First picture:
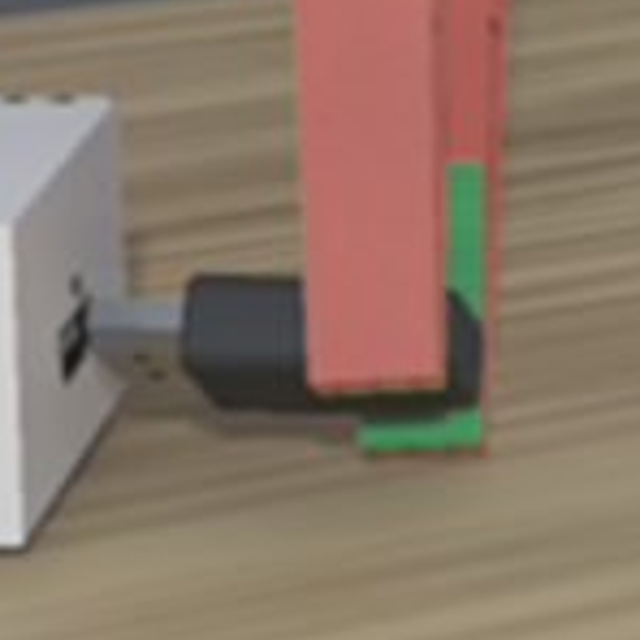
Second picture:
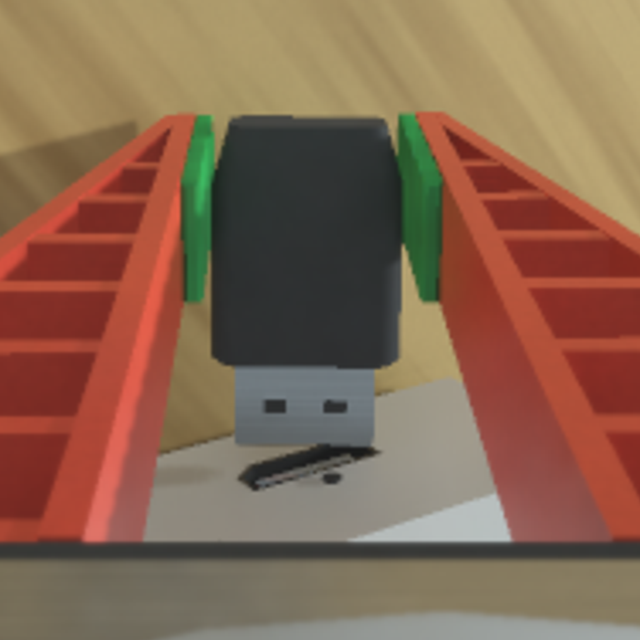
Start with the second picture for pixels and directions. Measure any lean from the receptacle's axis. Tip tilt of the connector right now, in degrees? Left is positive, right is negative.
+4°
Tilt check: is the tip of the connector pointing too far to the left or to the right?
left
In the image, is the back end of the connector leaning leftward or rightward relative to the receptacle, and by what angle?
Rightward, 4°
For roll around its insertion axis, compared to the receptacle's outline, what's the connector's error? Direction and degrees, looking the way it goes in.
Clockwise 30°
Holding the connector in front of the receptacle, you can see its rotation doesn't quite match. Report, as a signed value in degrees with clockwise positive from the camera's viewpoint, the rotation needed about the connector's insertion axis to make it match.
-30 degrees
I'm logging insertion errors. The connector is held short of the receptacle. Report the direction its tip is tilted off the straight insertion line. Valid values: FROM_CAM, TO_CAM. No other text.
TO_CAM
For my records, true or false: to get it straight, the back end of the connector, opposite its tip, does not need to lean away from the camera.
True
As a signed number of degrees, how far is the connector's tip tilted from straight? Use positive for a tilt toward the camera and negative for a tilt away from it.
+2°
